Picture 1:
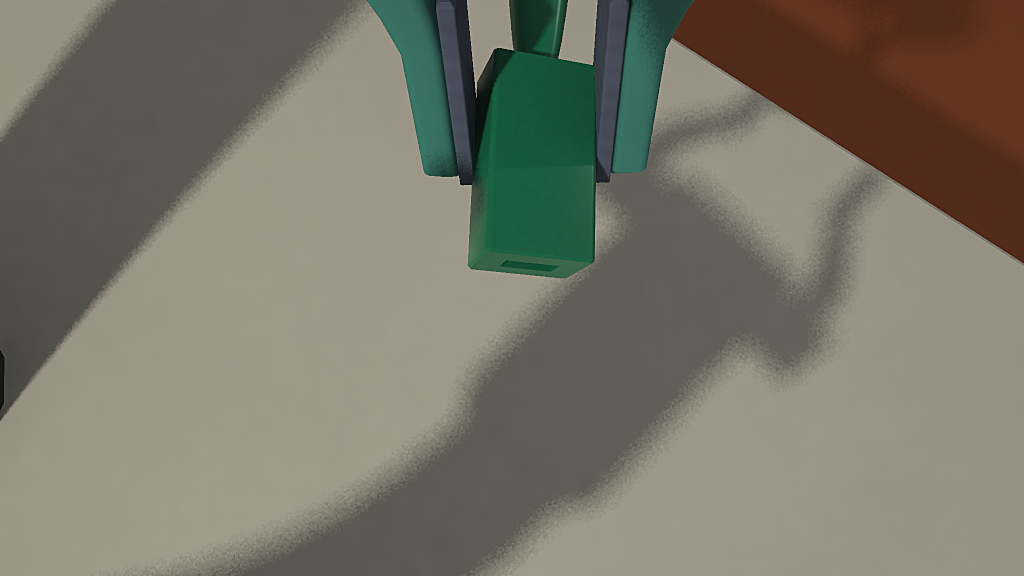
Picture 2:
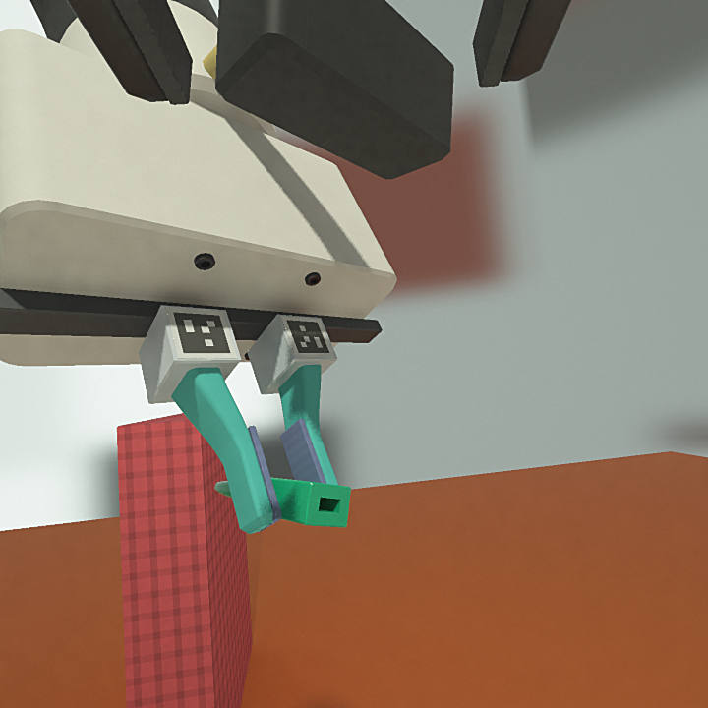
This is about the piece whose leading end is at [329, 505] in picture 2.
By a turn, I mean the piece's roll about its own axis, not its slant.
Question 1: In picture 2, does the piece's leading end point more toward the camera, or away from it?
toward

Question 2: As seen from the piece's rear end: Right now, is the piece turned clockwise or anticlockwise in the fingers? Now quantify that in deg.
anticlockwise, 18 deg

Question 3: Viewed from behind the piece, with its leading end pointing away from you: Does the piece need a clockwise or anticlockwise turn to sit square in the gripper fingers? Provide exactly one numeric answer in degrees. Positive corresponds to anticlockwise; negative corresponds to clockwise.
-18

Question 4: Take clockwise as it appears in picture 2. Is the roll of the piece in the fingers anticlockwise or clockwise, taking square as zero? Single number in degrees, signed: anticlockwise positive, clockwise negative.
-18
